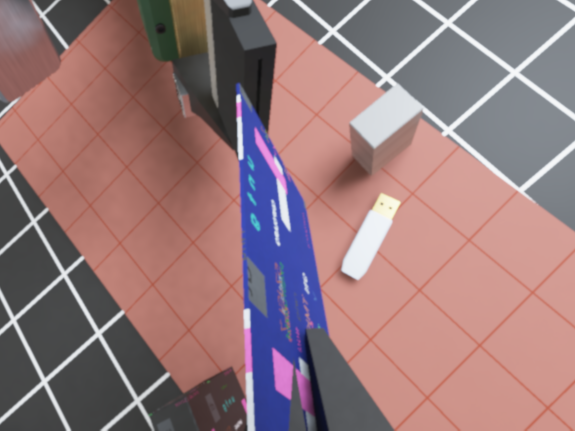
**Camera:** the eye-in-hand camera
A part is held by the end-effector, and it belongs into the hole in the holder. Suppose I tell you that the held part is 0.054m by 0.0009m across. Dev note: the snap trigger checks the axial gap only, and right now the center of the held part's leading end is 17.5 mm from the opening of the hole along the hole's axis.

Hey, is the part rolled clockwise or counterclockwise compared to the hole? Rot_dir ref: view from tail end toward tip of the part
Counterclockwise

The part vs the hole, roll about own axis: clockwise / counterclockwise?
Counterclockwise

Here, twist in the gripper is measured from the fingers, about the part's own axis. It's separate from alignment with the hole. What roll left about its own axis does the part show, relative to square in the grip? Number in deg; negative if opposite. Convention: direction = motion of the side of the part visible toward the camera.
23.3

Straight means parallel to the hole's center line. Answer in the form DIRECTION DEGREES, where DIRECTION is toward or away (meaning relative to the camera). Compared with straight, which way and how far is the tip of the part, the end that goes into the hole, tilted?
away 18.2

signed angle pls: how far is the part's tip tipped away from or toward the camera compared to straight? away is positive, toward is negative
+18.2°

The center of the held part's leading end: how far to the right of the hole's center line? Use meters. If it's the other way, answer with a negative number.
0.0015

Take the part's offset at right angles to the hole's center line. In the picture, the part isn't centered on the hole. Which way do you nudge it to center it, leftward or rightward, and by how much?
Leftward, 1.5 mm

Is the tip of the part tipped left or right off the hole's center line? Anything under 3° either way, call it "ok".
Right

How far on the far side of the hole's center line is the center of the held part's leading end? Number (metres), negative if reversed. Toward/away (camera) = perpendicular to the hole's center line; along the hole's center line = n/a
-0.0050

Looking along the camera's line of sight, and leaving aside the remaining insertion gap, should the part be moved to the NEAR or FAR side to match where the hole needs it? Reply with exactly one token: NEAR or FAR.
FAR

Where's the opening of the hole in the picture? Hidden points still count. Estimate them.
[256, 120]

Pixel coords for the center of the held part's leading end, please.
[275, 151]

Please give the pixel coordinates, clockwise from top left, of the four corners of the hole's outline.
[258, 62], [262, 61], [256, 162], [253, 163]

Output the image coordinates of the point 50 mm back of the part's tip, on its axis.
[294, 298]

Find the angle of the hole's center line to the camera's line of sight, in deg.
53.5°

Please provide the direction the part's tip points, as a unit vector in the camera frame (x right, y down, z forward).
[-0.05, -0.73, 0.68]

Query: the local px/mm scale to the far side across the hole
1.8

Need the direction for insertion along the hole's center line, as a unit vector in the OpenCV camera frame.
[-0.33, -0.82, 0.46]

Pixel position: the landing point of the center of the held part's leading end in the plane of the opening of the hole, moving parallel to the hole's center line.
[257, 110]
